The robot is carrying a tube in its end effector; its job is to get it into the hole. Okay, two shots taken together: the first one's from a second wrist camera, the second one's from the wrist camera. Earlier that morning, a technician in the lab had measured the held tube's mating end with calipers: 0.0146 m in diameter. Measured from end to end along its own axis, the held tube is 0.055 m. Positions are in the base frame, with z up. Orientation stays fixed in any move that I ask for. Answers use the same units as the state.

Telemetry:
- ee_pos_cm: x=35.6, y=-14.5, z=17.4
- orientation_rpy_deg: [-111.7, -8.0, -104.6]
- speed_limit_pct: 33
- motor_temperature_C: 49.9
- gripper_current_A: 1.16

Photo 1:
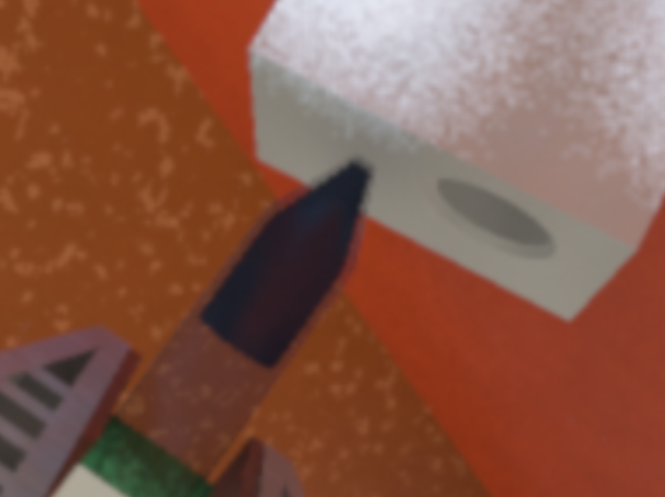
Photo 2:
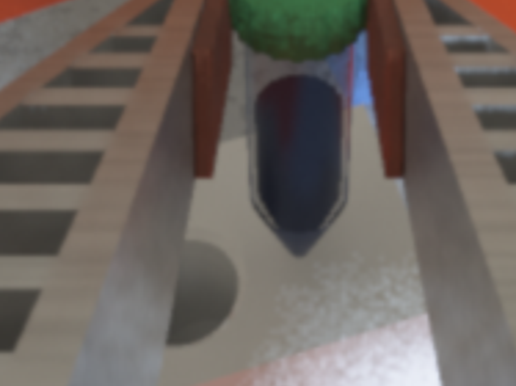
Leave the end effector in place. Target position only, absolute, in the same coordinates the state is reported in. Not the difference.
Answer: x=35.6, y=-14.5, z=17.4
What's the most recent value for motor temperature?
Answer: 49.9 C
